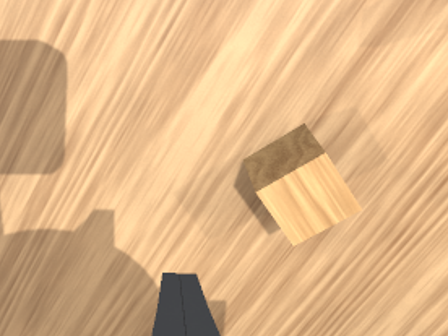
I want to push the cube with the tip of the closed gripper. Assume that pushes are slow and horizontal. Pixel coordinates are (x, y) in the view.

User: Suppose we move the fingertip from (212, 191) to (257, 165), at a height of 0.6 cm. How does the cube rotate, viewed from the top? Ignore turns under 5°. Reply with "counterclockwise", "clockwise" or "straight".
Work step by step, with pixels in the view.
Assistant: In the view, it goes mostly right.
The center of mass is at (299, 183). Projected to the push's height, it's at (293, 173).
The push's line passes above the center of mass.
Pushing right, above the center of mass, turns it clockwise.
Answer: clockwise
